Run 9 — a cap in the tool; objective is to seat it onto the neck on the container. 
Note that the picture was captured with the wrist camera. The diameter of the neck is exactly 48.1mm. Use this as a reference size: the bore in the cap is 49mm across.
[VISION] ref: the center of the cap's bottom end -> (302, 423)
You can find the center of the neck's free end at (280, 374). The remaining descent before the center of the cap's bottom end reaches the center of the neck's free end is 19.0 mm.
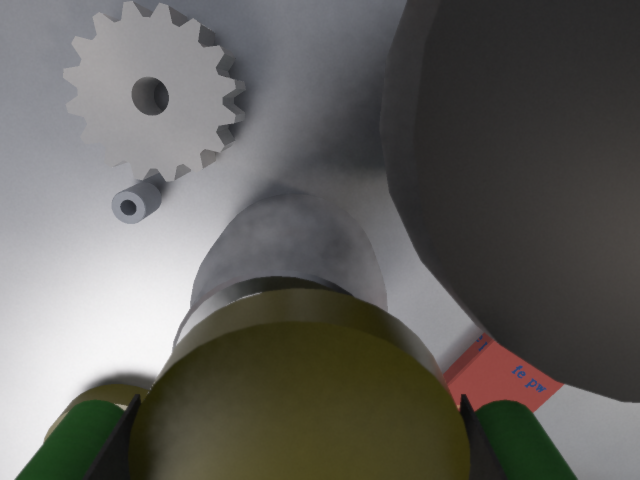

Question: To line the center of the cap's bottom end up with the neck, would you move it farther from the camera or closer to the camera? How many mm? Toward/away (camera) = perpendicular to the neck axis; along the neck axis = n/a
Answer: 3.4 mm farther
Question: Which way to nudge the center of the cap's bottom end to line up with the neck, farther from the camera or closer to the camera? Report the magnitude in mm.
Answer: 3.4 mm farther
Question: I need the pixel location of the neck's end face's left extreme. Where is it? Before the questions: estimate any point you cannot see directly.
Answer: (173, 365)
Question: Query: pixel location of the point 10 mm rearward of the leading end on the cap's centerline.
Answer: (299, 467)
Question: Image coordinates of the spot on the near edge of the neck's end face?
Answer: (289, 276)
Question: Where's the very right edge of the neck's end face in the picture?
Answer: (385, 384)
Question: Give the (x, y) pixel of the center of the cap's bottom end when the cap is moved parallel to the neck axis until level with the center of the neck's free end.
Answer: (305, 363)
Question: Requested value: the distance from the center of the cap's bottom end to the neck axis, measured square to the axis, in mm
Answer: 6.2
